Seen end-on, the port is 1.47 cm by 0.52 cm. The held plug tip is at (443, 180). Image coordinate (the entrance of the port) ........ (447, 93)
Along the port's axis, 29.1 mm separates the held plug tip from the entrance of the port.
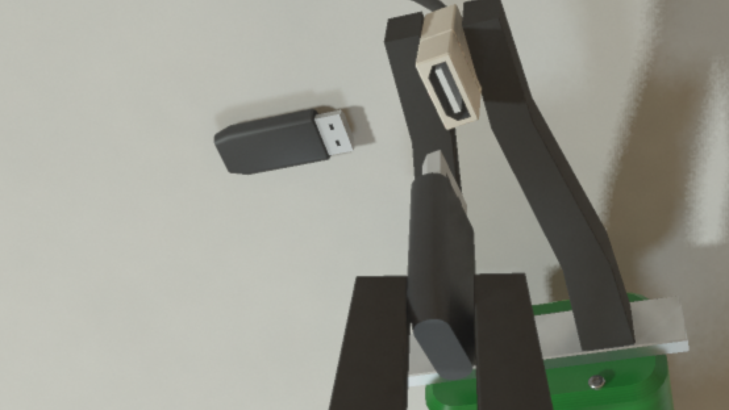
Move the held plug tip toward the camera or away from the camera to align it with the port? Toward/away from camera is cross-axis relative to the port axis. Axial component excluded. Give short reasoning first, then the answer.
Leading end at (443, 180), port at (447, 93)
Gap along the axis ≈ 29.1 mm
Pushed straight in, it lands at (452, 101)
Its miss has a component of 7.4 px away from the camera
Scale that way ≈ 3.99 px/mm
Offset = 7.4 / 3.99 = 1.9 mm
So: Toward
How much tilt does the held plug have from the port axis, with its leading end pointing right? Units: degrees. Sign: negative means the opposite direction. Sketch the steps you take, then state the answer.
Leading end at (443, 180)
30 mm back along its center line: (443, 286)
If it were straight, that would be at (430, 285)
The difference has a component of 12.8 px right
At about 5.88 px/mm, that's 12.8 / 5.88 = 2.2 mm
Its tail end leans asin(2.2 / 30) = 4° that way, so its leading end points left
So: -4
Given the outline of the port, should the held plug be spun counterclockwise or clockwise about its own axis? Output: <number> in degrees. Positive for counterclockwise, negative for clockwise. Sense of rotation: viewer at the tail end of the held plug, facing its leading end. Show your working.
Across its leading end, its midline runs from (432, 184) to (453, 177)
Matched to the port, that would run from (432, 184) to (453, 176)
So it's rolled about 1° clockwise
So: 1
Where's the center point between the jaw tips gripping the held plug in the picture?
(441, 297)
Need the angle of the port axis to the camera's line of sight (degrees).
31°
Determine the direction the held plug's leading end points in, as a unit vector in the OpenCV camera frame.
[-0.01, -0.69, 0.73]
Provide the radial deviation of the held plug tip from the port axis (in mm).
2.2 mm
